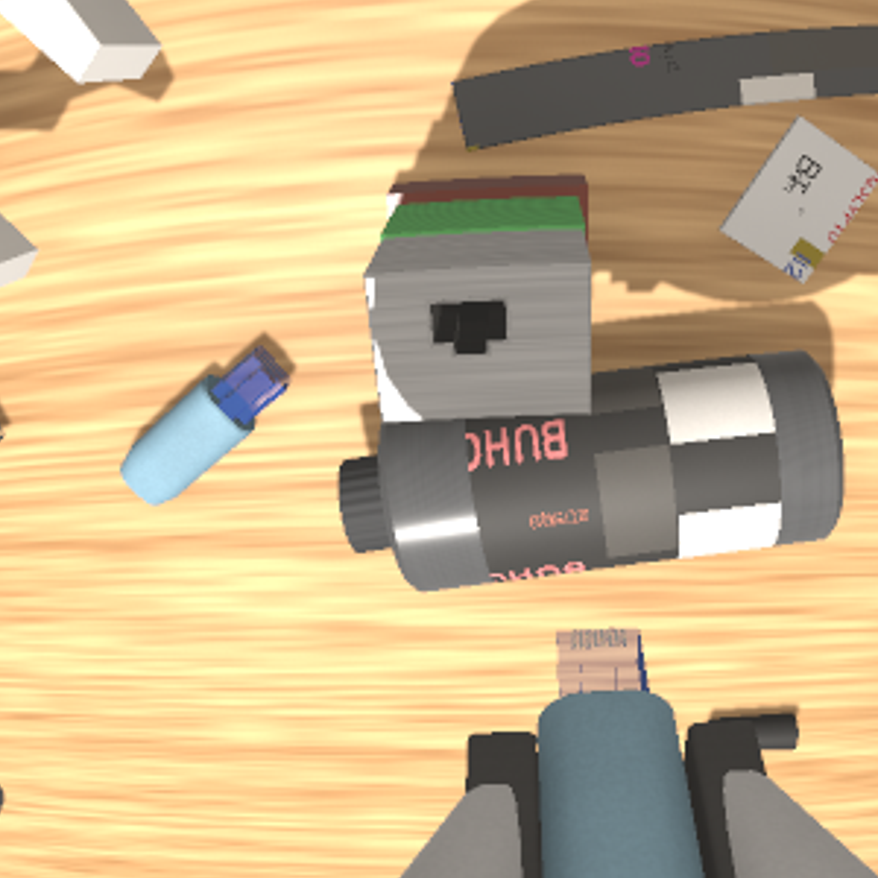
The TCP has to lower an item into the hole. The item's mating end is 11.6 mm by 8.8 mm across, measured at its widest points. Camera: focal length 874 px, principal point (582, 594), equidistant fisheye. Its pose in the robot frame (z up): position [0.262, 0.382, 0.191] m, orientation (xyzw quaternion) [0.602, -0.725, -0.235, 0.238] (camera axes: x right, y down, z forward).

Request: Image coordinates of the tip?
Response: (597, 645)
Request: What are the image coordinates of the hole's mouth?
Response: (468, 321)
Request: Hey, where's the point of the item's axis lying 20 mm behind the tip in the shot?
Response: (609, 751)
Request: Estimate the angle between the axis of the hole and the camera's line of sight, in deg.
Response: 21
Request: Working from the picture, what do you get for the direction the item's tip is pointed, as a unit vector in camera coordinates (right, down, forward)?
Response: [-0.06, -0.63, 0.78]
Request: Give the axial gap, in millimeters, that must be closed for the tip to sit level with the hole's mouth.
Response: 41 mm
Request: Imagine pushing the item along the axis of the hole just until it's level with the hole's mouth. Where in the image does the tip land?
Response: (580, 492)
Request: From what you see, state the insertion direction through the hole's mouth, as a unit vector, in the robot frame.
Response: [0.00, 0.00, -1.00]
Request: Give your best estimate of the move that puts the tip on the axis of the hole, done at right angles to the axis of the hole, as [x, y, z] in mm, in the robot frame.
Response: [35.9, 12.1, 0.0]
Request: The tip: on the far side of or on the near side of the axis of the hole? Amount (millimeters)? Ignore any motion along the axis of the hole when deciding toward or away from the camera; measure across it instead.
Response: 33 mm to the far side
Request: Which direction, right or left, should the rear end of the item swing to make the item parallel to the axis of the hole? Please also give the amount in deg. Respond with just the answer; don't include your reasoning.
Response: 0°
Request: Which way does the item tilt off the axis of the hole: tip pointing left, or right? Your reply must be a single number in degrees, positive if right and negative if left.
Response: 0
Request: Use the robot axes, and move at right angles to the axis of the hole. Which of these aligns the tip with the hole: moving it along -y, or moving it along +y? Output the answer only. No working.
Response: +y
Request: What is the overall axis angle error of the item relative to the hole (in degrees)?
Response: 0
